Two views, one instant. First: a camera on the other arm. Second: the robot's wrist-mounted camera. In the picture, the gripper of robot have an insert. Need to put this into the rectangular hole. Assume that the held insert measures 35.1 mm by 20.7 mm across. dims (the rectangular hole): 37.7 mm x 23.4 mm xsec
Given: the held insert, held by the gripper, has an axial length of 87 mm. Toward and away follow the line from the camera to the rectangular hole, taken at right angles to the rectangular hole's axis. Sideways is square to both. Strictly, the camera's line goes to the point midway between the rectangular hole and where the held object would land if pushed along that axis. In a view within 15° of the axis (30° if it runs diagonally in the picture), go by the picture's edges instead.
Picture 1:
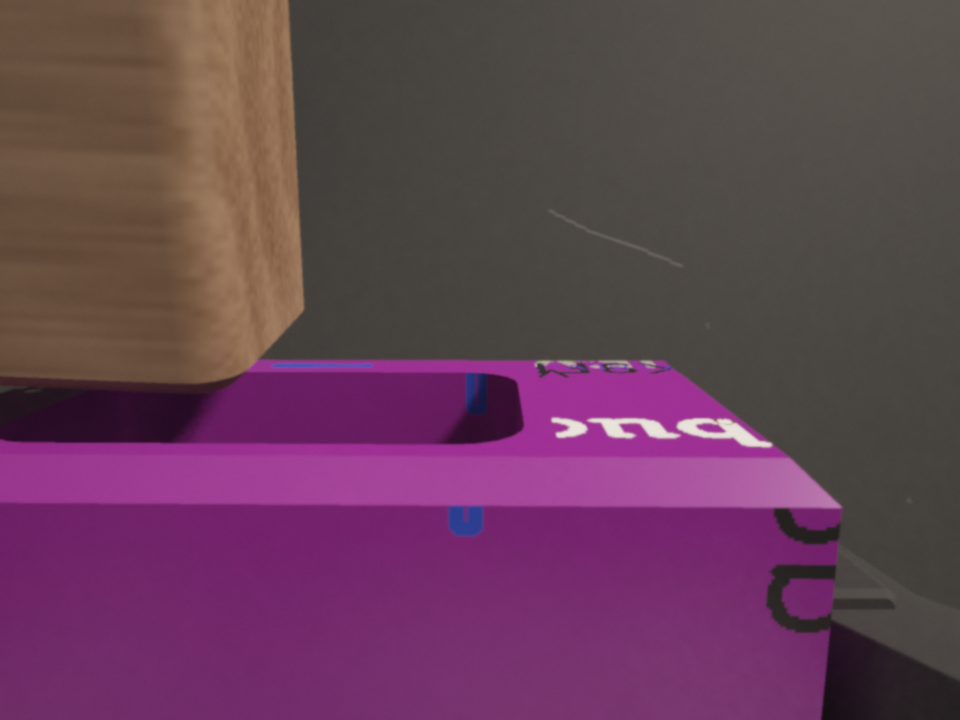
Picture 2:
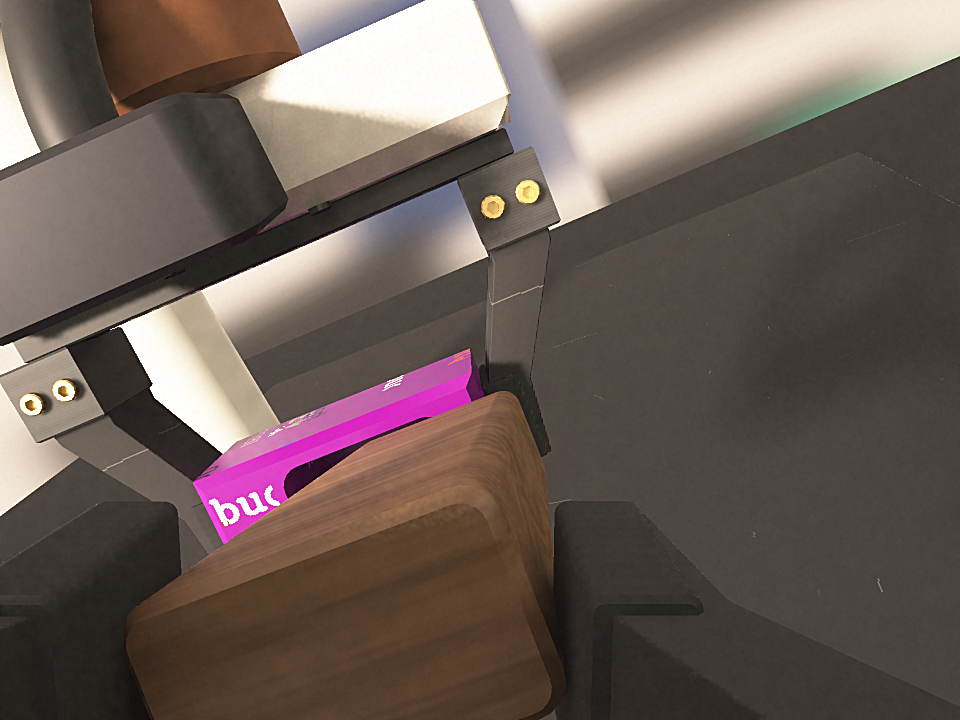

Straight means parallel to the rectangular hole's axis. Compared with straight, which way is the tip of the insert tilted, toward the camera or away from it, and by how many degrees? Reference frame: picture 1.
Away from the camera, 10°
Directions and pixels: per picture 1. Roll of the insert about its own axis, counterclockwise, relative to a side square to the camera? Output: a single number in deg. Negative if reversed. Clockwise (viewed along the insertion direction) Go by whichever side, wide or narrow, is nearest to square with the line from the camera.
-33
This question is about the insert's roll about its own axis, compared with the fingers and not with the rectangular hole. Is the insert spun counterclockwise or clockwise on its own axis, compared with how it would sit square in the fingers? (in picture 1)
counterclockwise
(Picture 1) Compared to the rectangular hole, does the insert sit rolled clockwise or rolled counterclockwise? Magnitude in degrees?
0°
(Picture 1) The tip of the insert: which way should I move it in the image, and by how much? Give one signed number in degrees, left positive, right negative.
2°
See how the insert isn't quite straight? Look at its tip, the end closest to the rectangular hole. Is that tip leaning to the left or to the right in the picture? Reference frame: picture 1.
Right
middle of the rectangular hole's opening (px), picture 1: x=290, y=400
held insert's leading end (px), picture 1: x=59, y=341
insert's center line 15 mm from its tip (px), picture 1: x=23, y=142
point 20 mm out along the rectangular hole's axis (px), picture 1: x=277, y=147
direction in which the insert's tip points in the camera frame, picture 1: [-0.04, 0.94, 0.34]
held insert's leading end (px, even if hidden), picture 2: x=452, y=462
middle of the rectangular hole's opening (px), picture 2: x=379, y=490
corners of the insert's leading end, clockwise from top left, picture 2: x=363, y=449, x=509, y=392, x=542, y=476, x=396, y=530
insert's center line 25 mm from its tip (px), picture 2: x=436, y=490
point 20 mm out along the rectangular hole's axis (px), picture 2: x=367, y=530
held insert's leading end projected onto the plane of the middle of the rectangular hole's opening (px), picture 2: x=452, y=454
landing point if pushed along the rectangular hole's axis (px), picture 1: x=66, y=404
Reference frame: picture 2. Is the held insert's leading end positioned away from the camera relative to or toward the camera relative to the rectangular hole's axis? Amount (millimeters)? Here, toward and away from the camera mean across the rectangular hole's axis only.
10.9 mm toward
